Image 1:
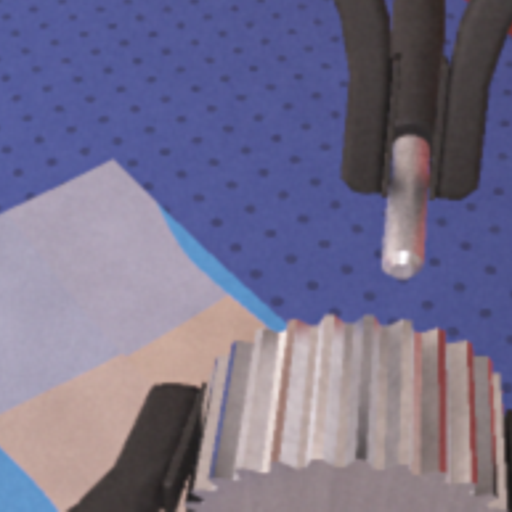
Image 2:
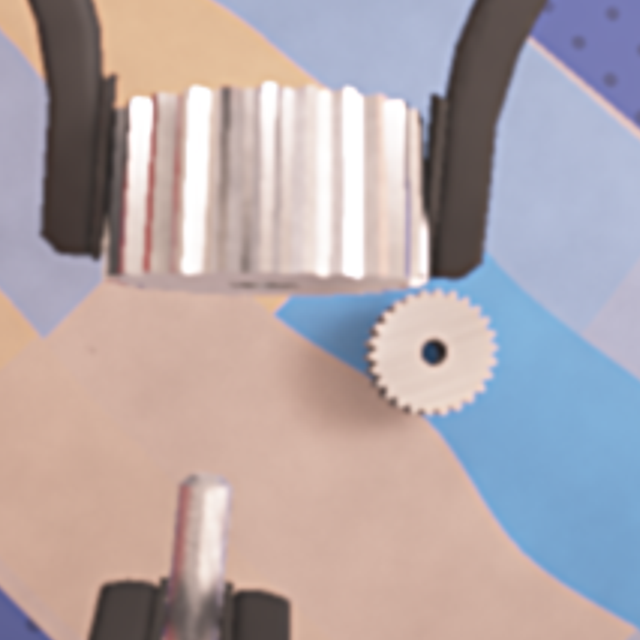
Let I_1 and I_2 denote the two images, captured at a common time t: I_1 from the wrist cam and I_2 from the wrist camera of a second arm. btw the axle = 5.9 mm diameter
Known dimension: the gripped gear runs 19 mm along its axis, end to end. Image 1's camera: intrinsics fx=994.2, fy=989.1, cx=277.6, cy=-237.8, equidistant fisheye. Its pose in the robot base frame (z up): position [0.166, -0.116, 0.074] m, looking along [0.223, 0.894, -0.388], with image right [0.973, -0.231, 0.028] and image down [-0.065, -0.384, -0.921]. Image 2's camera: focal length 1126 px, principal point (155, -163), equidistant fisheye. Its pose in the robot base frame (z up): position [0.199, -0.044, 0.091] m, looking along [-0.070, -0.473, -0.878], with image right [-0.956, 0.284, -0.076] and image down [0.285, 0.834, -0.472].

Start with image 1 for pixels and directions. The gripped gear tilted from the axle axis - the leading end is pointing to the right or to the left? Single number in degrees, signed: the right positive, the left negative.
-3
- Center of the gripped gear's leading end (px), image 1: (354, 396)
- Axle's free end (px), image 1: (402, 271)
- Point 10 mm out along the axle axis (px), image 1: (397, 327)
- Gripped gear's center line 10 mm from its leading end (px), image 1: (350, 463)
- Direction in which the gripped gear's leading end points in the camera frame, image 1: [0.10, -0.37, 0.92]
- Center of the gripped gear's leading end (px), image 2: (263, 285)
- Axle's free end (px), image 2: (207, 474)
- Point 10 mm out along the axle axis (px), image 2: (215, 388)
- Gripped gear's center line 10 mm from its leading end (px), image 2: (265, 199)
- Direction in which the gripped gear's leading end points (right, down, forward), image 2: [-0.04, 0.89, -0.46]
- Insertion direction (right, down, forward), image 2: [-0.09, 0.89, -0.45]
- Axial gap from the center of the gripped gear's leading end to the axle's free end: 22.1 mm
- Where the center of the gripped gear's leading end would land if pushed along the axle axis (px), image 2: (247, 478)
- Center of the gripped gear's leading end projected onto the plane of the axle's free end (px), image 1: (370, 266)
